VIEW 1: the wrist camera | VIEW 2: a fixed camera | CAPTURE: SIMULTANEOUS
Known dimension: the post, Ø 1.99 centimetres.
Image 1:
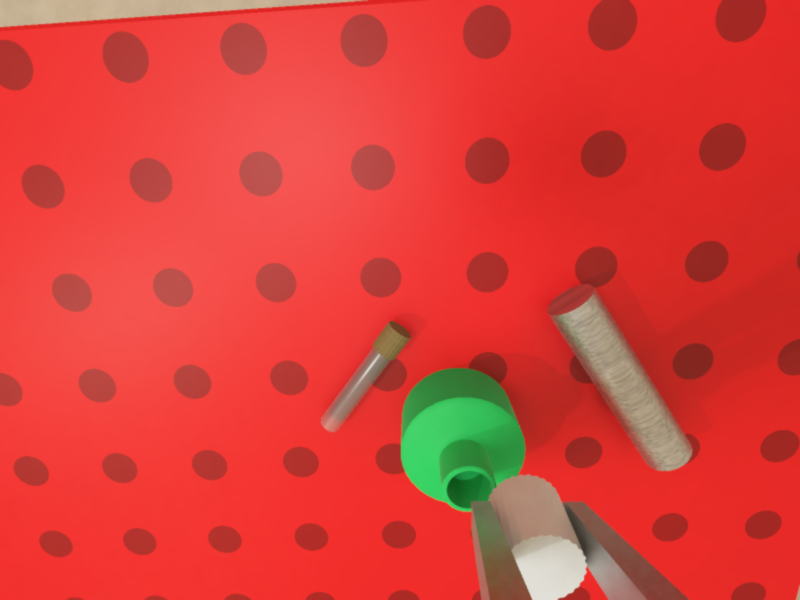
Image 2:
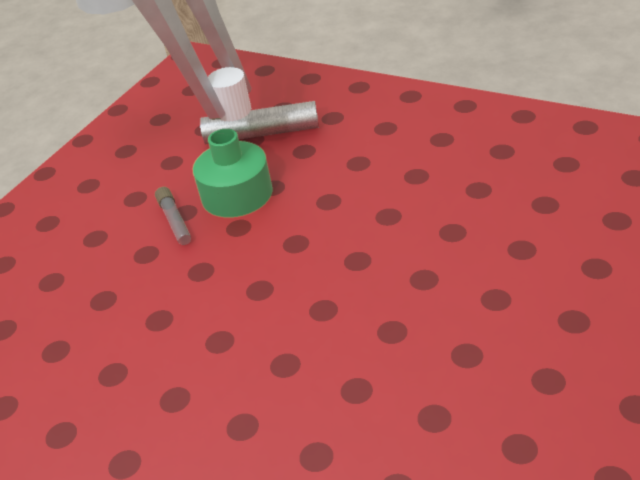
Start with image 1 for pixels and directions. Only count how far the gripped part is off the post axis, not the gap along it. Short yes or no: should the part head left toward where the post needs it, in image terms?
Yes
